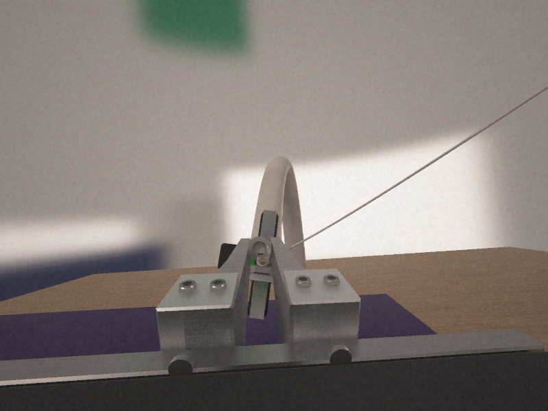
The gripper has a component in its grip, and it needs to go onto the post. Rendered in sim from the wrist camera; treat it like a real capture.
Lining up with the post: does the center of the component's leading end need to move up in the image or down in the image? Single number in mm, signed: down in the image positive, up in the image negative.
5.1

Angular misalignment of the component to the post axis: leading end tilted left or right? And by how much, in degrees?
right, 1°

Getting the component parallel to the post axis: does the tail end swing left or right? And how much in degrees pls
right, 1°
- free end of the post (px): (262, 259)
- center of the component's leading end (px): (262, 252)
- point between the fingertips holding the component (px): (260, 249)
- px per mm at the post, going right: 1.3
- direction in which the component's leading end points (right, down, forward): [-0.02, 0.26, 0.96]
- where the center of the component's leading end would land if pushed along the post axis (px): (262, 253)
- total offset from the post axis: 5.1 mm
